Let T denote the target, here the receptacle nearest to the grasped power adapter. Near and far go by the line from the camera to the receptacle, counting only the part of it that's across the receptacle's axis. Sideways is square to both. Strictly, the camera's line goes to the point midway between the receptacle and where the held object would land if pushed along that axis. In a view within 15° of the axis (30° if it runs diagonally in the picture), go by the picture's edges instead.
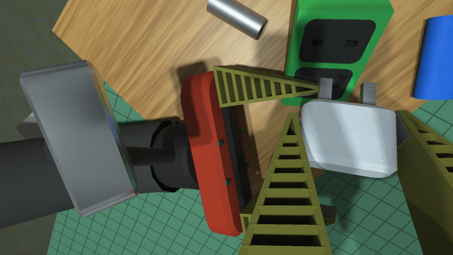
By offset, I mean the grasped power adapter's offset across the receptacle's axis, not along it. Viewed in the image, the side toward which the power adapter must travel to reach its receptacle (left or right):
Left
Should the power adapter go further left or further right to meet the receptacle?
left
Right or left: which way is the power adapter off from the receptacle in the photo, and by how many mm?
Right, 3.2 mm
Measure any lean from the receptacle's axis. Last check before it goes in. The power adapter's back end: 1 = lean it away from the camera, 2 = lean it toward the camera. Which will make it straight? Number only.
2
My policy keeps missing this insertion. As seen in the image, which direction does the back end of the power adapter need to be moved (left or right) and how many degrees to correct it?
Right, 10 degrees
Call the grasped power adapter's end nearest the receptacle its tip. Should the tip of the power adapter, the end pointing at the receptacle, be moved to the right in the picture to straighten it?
No
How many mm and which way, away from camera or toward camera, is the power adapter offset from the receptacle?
6.4 mm toward the camera.
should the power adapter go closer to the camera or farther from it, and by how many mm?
farther from the camera, 6.4 mm
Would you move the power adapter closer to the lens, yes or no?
No
